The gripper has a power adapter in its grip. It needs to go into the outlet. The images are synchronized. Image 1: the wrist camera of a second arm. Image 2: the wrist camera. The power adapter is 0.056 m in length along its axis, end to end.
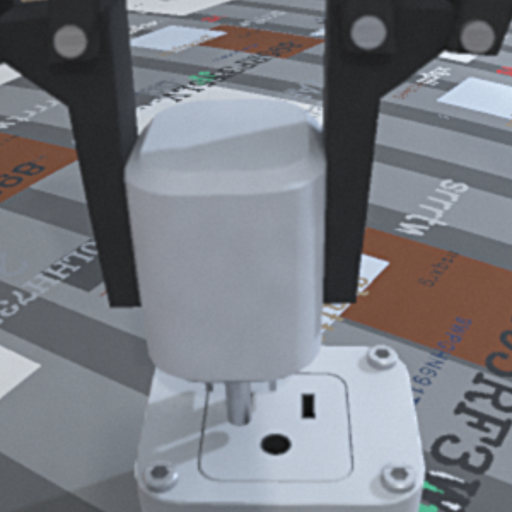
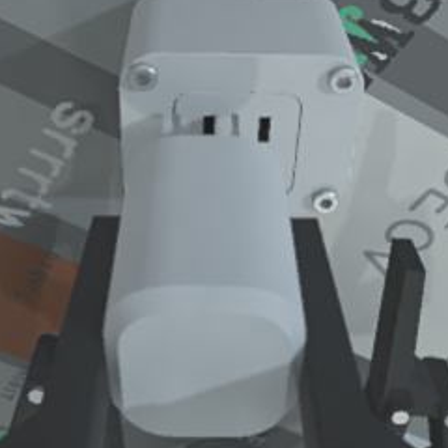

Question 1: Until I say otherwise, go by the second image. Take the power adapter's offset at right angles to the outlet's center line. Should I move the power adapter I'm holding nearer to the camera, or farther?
I should move it farther.
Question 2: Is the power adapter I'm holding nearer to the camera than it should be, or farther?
It's nearer than it should be.
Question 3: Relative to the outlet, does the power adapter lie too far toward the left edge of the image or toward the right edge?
It lies too far toward the left edge.
